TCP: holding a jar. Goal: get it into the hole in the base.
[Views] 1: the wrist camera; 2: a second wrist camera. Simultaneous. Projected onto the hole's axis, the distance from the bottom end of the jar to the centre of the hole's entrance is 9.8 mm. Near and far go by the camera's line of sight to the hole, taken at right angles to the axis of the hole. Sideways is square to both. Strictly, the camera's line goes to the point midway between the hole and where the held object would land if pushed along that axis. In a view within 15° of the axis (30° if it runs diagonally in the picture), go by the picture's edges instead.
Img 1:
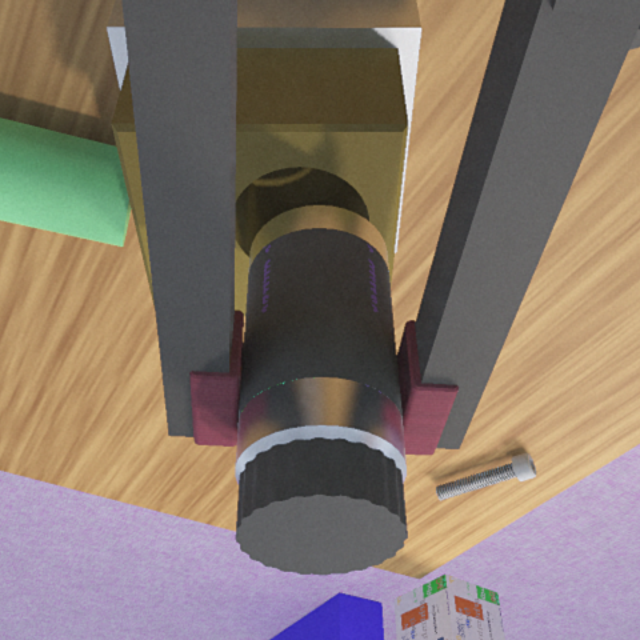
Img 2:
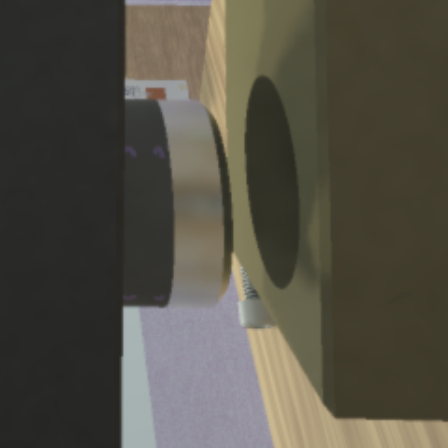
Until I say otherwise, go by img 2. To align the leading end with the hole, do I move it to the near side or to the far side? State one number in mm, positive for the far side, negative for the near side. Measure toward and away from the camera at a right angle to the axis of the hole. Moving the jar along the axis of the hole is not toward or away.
-2.7
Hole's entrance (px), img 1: (300, 225)
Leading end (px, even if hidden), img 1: (318, 255)
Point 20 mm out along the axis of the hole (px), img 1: (300, 279)
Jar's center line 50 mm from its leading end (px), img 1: (320, 416)
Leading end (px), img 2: (213, 200)
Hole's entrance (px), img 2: (269, 177)
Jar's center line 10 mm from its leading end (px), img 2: (158, 199)
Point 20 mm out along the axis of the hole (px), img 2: (157, 175)
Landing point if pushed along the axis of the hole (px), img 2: (267, 201)
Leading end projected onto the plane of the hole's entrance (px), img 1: (318, 229)

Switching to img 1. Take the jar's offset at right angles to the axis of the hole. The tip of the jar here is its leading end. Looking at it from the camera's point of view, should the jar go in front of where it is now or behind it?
front
